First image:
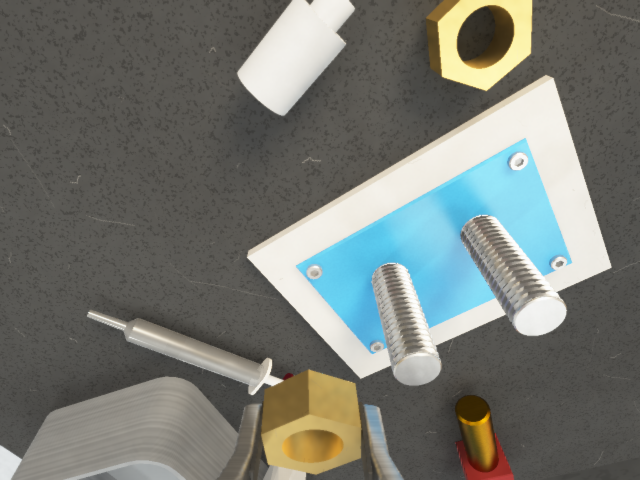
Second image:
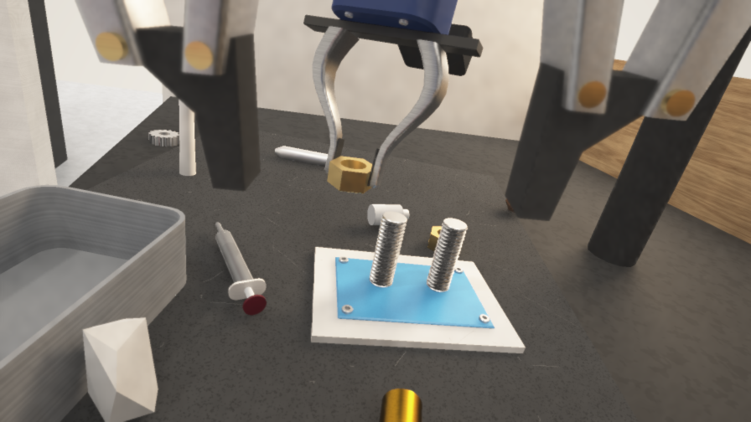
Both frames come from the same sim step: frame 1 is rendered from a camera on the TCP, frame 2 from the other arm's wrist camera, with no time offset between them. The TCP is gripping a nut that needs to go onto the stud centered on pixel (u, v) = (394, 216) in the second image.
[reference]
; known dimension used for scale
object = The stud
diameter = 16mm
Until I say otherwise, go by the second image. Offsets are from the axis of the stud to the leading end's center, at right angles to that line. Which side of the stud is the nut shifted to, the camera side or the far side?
The far side, 13.7 mm.
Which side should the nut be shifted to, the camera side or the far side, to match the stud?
The camera side, 13.7 mm.
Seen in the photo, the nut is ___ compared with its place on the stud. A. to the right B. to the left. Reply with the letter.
B
